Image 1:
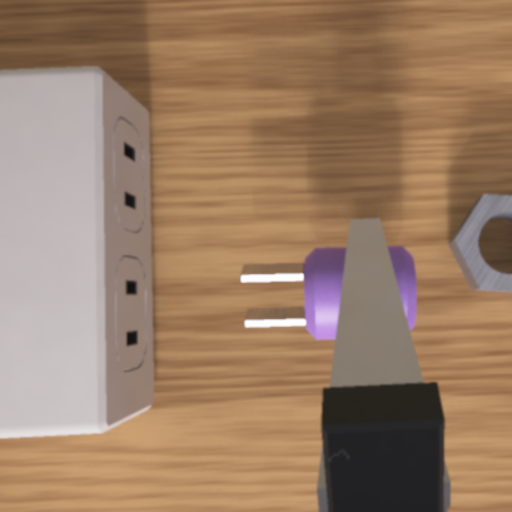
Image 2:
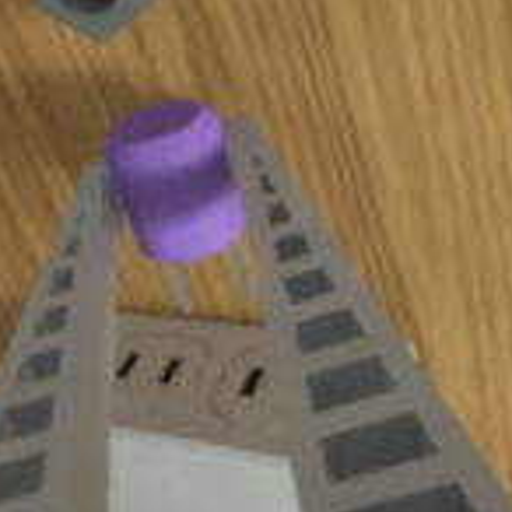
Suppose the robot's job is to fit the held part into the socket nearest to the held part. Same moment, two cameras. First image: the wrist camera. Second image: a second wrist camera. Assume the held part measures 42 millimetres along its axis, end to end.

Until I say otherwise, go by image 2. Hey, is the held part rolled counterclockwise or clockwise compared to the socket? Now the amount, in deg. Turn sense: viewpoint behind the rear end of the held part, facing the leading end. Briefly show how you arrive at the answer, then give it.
Across its leading end, its midline runs from (184, 306) to (250, 288)
Matched to the socket, that would run from (188, 294) to (248, 300)
So it's rolled about 30° counterclockwise
So: Counterclockwise, 30°
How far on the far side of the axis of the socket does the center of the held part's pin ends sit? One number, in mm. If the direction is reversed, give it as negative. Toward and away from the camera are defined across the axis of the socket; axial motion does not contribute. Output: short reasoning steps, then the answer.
Image 2: leading end at (217, 297), socket at (277, 385)
Image 1: leading end at (243, 295), socket at (131, 312)
Let g be the gap along the axis, d the offset away from image 2's camera, and s the offset to the right in image 2
s ≈ -4.9 mm
In image 2 it looks 20.2 mm out along the axis: 0.73 g + 0.68 d + 0.01 s = 20.2
In image 1 it looks 26.1 mm out along the axis: 0.95 g + 0.25 d + 0.2 s = 26.1
Solving: g = 28.8 mm, d = -1.1 mm
So: -1.1
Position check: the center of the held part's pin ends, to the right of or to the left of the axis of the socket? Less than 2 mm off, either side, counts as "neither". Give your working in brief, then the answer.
Leading end at (217, 297), socket at (277, 385)
Gap along the axis ≈ 28.9 mm
Pushed straight in, it lands at (258, 398)
Its miss has a component of 22.3 px left
Scale that way ≈ 4.54 px/mm
Offset = 22.3 / 4.54 = 4.9 mm
So: Left
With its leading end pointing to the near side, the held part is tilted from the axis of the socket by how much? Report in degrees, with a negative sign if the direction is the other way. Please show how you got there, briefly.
If it were straight, the held part would be seen about 53° from end-on
It's seen about 54° from end-on
Its rear end leans 54 - 53 = 1° to the far side, so its leading end points to the near side
So: 1
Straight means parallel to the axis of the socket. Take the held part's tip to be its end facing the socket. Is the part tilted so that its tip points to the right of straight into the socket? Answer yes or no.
no
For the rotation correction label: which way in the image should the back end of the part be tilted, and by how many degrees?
Left, 2°
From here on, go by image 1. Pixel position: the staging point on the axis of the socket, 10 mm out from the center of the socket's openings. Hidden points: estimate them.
(171, 310)
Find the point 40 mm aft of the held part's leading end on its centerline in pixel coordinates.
(404, 291)
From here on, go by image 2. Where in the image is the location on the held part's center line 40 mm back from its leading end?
(159, 130)
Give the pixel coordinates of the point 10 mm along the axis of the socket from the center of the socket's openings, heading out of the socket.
(264, 352)
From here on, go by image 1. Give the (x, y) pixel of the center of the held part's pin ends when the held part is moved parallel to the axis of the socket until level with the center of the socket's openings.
(126, 300)
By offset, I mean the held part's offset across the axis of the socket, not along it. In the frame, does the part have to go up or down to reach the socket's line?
It has to go down in the frame.
